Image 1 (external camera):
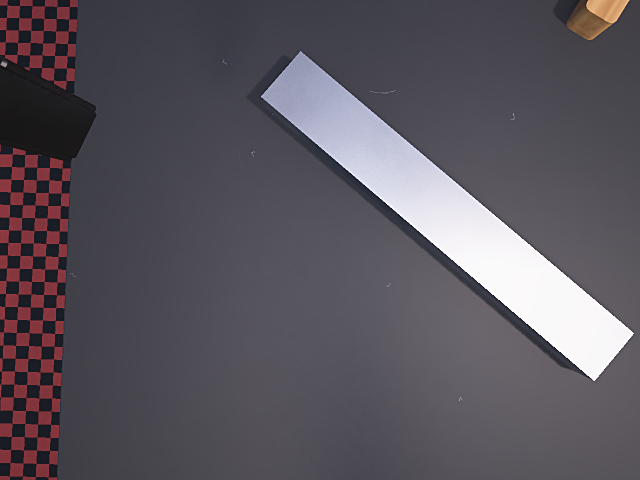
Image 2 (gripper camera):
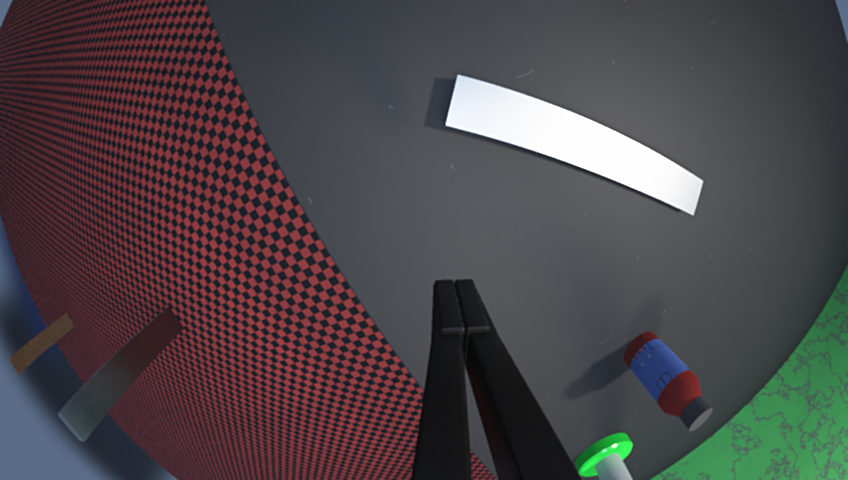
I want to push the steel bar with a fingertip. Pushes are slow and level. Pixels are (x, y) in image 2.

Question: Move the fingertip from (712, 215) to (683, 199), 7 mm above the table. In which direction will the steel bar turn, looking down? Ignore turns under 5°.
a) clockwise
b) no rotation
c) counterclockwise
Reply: b

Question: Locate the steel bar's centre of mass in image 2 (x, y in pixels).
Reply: (603, 152)
